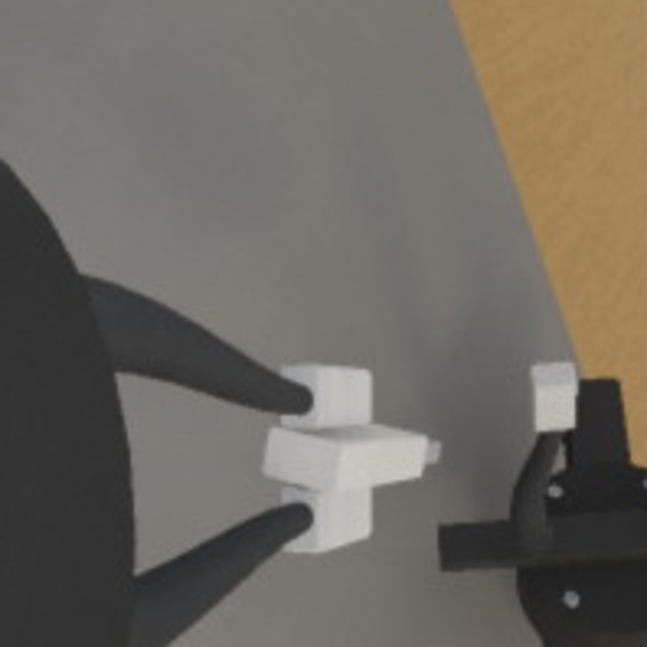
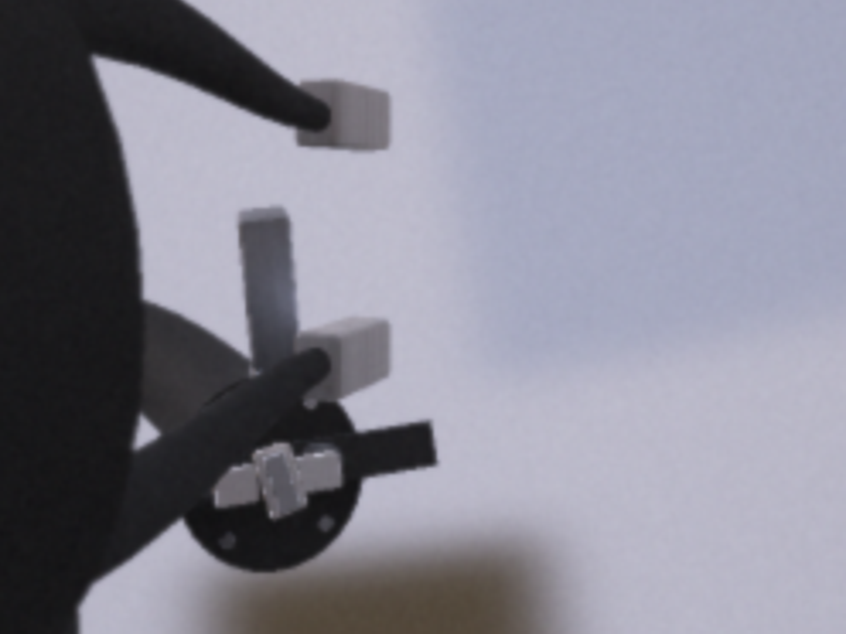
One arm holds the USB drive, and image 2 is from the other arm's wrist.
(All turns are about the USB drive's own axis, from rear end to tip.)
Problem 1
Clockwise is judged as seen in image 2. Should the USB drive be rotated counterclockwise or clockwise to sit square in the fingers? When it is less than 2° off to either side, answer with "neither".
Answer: Clockwise
